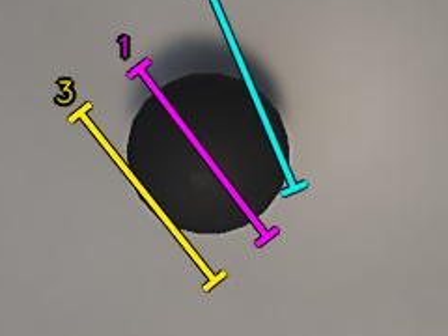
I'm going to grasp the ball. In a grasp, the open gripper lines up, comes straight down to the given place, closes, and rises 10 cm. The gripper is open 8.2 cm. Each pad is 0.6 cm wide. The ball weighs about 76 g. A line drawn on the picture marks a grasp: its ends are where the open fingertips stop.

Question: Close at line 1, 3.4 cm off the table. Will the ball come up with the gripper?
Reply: Yes
